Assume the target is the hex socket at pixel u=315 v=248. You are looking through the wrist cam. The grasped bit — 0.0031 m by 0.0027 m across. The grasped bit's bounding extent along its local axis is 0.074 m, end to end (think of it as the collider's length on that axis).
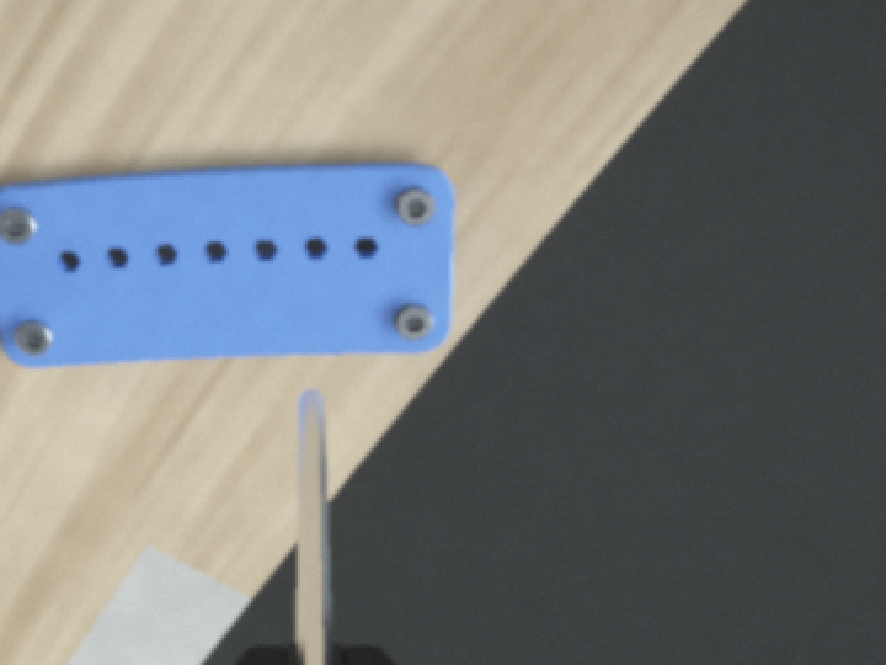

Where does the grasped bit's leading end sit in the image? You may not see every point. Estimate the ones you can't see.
(311, 398)
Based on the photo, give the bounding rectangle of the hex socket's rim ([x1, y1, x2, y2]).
[303, 238, 327, 259]
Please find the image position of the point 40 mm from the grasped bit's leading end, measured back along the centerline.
(313, 610)
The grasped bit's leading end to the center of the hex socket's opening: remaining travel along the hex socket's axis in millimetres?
30.3 mm
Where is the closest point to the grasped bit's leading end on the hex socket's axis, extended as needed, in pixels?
(315, 332)
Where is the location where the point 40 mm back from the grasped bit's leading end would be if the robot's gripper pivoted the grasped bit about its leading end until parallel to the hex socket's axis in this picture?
(311, 594)
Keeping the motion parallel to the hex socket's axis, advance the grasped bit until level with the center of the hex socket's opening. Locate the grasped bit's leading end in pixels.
(312, 305)
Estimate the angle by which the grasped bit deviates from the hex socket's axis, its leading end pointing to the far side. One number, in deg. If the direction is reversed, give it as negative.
-2.7
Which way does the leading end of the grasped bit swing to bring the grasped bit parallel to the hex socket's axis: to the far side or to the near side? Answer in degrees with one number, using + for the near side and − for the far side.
-2.7
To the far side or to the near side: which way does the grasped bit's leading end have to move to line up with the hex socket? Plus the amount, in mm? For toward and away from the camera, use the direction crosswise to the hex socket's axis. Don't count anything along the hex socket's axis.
Near side, 8.8 mm
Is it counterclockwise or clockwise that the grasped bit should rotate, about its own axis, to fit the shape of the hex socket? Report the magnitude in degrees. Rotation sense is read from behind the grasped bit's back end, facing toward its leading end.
Unclear from this view: somewhere between 5.0° clockwise and 23.0° counterclockwise. I'd look again from closer, or from another side.
